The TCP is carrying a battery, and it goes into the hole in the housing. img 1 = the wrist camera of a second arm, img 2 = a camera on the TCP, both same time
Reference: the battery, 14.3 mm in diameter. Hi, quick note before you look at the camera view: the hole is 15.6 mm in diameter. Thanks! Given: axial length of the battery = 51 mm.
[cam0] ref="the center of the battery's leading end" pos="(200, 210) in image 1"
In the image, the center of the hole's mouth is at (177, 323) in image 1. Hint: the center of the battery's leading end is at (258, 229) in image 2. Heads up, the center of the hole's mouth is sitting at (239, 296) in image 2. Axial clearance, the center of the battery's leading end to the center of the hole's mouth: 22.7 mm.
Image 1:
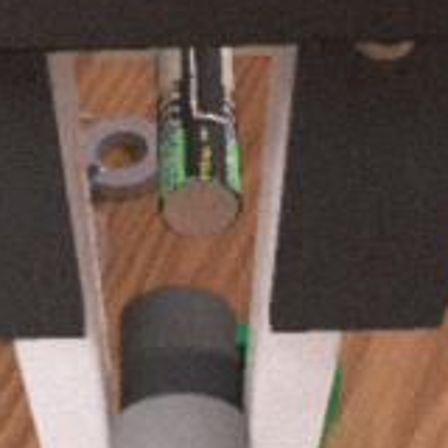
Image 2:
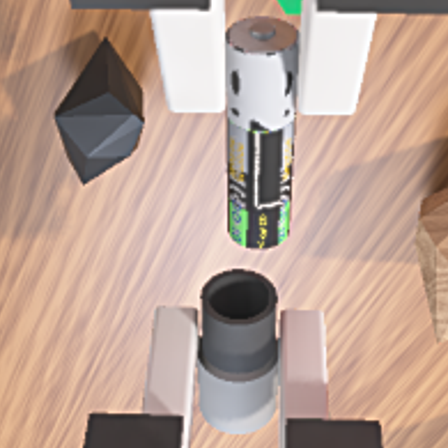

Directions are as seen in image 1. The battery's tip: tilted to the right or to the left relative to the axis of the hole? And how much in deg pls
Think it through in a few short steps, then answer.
Tip at (200, 210)
30 mm back along its center line: (195, 73)
If it were straight, that would be at (196, 73)
The difference has a component of 1.4 px to the left
At about 5.57 px/mm, that's 1.4 / 5.57 = 0.3 mm
Its rear end leans asin(0.3 / 30) = 1° that way, so its tip points to the right
So: right, 1°
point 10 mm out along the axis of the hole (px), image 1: (176, 272)
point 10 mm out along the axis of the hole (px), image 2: (239, 268)
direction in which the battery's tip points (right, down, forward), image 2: [-0.01, 0.69, 0.73]
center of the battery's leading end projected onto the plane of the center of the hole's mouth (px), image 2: (256, 296)
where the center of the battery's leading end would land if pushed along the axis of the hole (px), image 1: (203, 322)
